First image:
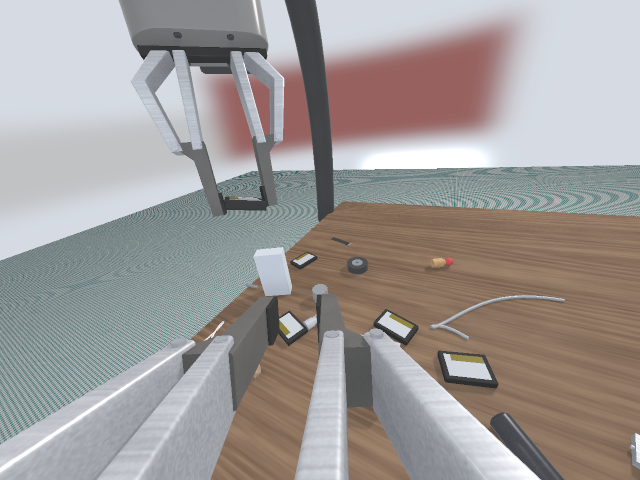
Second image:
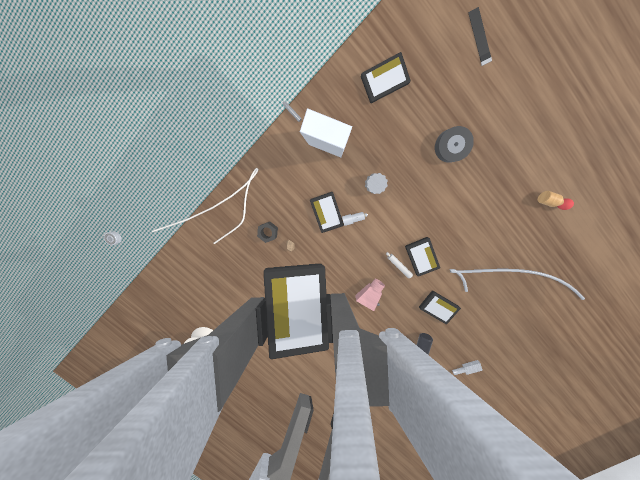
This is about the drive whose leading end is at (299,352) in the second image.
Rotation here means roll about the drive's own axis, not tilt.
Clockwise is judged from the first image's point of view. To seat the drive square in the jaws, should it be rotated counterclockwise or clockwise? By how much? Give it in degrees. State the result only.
counterclockwise, 12.9°

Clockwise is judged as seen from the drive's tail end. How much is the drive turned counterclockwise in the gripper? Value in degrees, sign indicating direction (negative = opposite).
+12.9

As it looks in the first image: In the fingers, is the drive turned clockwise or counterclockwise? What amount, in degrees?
clockwise, 12.9°
